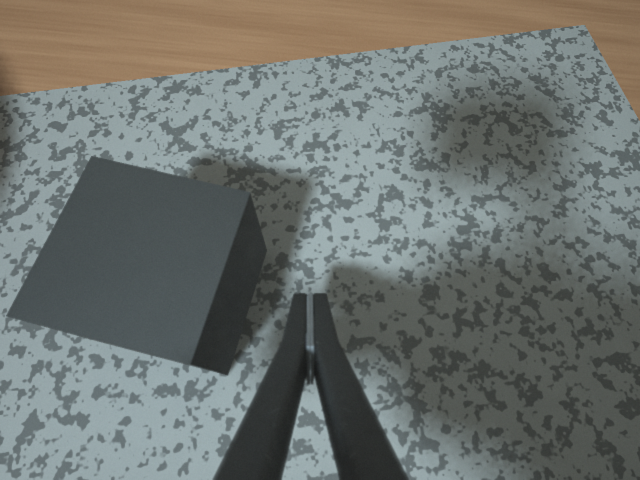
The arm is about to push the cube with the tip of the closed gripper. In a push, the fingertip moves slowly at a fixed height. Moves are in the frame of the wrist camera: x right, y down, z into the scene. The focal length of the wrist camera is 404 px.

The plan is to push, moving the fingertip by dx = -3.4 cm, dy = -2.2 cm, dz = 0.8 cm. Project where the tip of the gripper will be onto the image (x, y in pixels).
(210, 240)

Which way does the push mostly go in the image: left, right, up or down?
left

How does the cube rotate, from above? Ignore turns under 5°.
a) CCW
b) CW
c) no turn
a

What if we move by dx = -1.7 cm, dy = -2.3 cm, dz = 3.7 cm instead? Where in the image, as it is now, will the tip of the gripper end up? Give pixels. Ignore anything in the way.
(270, 237)

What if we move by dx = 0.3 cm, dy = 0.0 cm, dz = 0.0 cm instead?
(319, 309)

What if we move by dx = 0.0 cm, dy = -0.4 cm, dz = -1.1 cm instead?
(309, 302)

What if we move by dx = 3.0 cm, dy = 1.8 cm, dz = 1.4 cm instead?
(395, 353)
